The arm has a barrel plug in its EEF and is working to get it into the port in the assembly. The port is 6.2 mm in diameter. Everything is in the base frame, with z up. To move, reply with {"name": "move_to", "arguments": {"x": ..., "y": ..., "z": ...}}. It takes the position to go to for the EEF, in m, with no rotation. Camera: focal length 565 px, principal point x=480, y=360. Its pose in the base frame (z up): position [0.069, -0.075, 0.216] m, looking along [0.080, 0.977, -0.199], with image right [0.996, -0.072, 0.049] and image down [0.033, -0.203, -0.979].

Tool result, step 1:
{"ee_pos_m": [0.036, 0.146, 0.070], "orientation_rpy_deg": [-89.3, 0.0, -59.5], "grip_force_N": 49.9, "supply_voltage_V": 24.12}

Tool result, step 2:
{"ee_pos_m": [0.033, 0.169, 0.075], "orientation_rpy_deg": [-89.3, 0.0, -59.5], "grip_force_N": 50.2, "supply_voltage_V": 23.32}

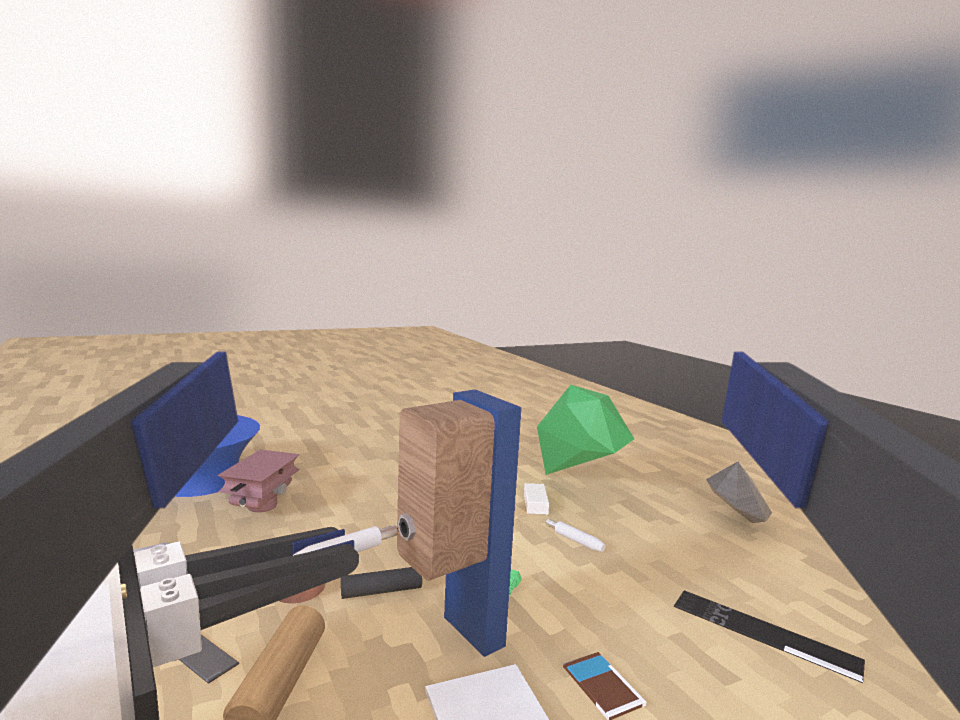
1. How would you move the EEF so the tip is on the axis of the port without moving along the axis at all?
{"name": "move_to", "arguments": {"x": 0.033, "y": 0.169, "z": 0.075}}

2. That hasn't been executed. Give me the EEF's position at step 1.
[0.036, 0.146, 0.070]
